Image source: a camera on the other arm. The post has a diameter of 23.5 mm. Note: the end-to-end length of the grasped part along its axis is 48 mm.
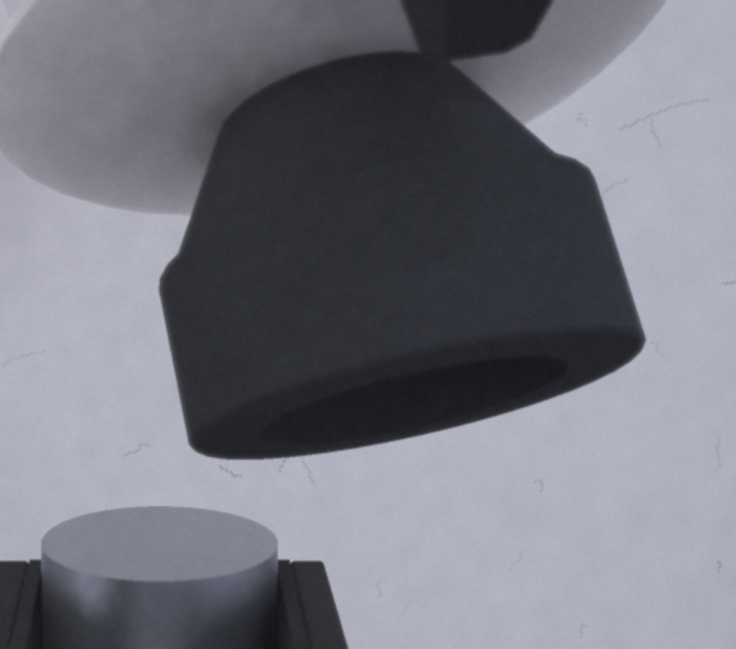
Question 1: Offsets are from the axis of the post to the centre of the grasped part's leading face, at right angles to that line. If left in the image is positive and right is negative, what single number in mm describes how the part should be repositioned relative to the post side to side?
+21.6 mm
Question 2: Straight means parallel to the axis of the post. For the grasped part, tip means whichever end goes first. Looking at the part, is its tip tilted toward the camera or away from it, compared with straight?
toward
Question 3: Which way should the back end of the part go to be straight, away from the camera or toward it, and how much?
Toward the camera, 23 degrees.
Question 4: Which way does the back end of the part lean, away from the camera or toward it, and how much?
Away from the camera, 23 degrees.
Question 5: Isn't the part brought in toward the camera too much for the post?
Yes
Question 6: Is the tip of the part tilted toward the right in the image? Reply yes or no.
yes
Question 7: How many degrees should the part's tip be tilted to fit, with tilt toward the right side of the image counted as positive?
-13°
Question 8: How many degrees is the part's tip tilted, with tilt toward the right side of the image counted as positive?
13°
